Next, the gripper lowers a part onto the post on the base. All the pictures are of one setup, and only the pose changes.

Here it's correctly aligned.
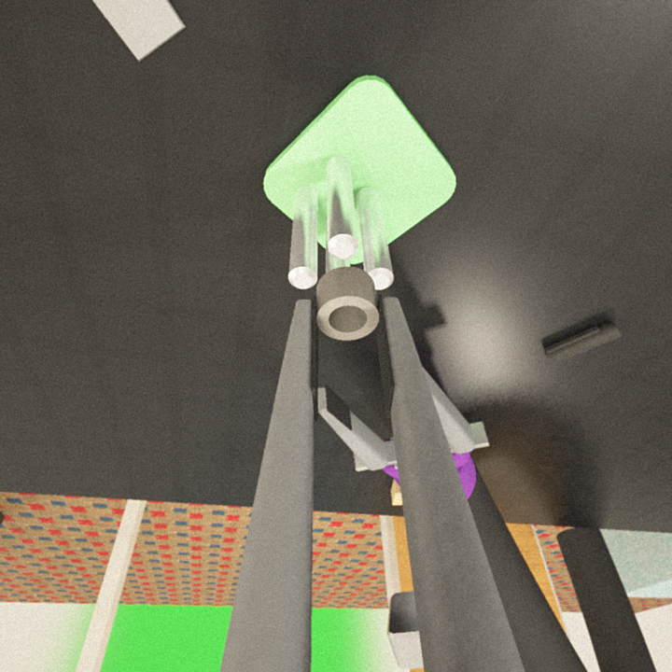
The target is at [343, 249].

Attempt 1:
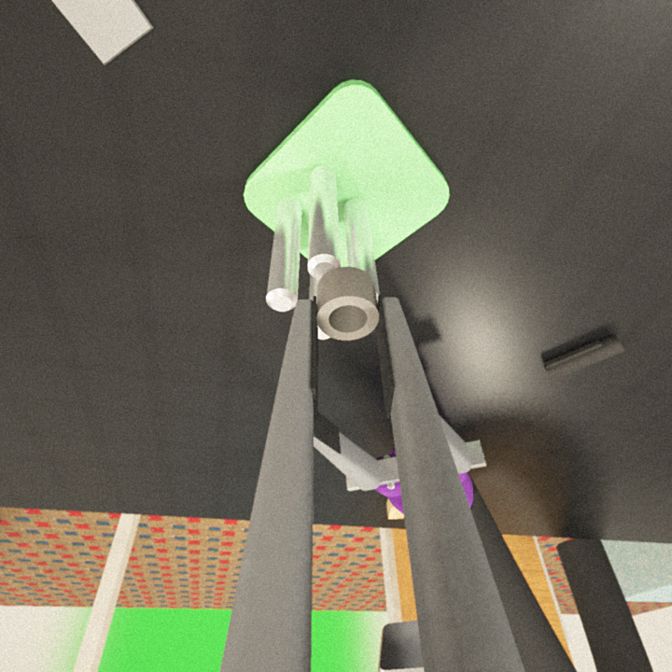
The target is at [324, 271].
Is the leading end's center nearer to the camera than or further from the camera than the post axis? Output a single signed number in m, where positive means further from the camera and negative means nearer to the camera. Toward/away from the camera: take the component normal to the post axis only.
0.0033
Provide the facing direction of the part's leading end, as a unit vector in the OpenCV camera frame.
[-0.03, -0.74, 0.68]

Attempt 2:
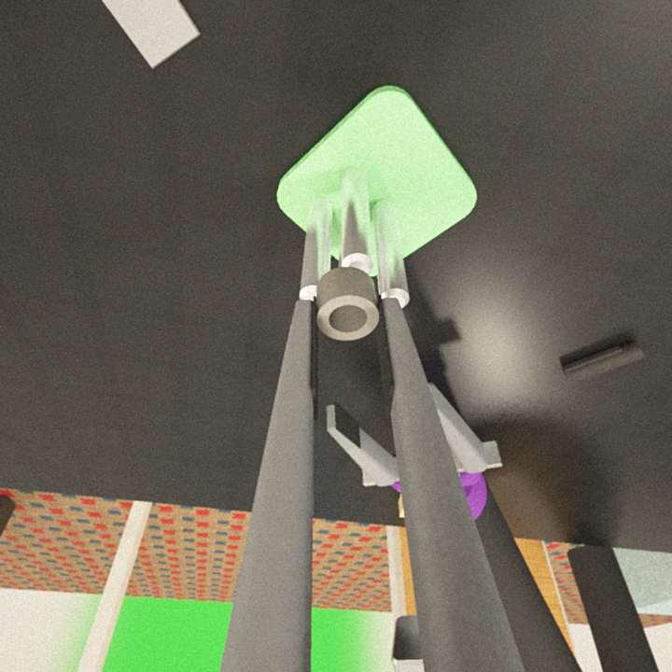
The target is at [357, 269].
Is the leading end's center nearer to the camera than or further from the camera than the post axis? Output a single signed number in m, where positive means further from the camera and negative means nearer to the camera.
-0.0006
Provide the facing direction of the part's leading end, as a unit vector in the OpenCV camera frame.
[-0.04, -0.73, 0.69]
